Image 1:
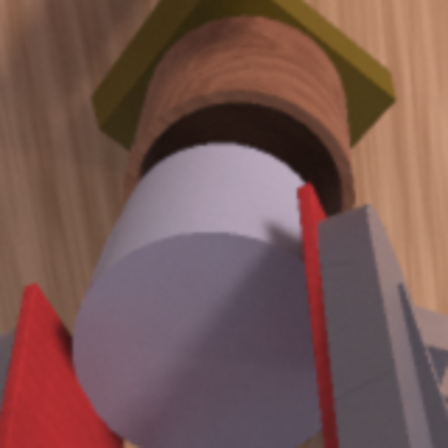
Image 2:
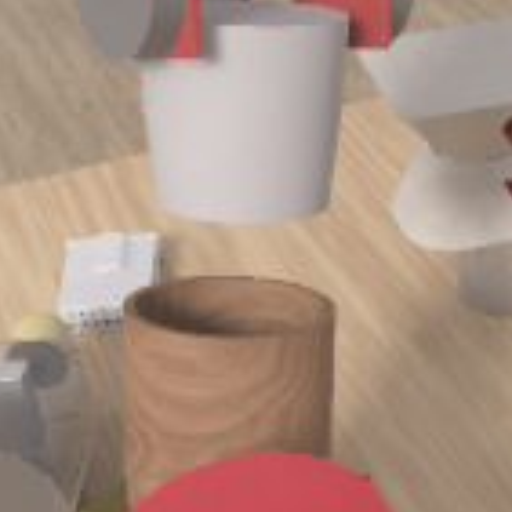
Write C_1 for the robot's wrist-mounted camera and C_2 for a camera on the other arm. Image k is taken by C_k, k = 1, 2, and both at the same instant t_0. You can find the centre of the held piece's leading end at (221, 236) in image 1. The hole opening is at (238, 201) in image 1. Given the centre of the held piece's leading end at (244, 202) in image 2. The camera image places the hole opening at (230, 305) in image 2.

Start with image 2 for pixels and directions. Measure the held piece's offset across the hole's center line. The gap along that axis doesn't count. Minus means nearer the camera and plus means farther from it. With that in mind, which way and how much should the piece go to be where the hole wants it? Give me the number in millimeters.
+3 mm
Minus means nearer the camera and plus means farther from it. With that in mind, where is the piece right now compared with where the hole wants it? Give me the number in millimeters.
-3 mm
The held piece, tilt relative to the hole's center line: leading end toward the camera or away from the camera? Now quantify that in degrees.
0°
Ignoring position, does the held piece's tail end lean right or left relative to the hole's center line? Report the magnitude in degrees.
left, 1°
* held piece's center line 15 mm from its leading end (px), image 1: (217, 300)
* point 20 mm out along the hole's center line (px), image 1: (232, 274)
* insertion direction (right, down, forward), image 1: [0.06, -0.54, 0.84]
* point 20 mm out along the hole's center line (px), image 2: (230, 171)
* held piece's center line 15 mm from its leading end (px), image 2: (243, 96)
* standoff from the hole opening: 16 mm
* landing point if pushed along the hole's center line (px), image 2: (243, 311)
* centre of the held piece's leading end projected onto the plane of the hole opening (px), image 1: (227, 179)
